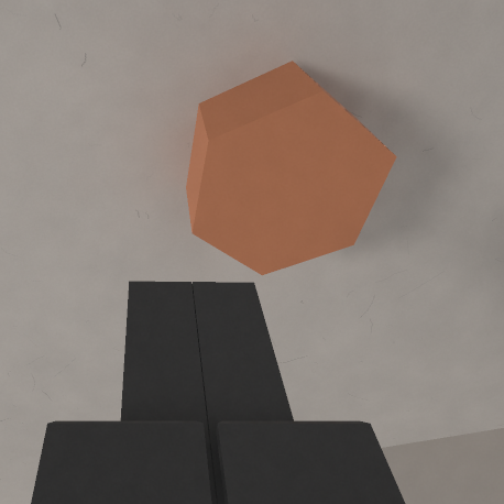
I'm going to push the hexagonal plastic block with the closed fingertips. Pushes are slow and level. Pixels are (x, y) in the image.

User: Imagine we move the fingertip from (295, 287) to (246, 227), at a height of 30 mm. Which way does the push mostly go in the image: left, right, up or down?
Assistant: up

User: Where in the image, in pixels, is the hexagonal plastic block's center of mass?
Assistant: (276, 174)

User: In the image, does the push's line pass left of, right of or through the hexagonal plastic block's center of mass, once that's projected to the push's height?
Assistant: Left of it

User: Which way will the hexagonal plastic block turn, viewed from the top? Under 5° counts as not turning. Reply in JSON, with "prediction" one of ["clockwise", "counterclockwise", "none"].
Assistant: {"prediction": "clockwise"}
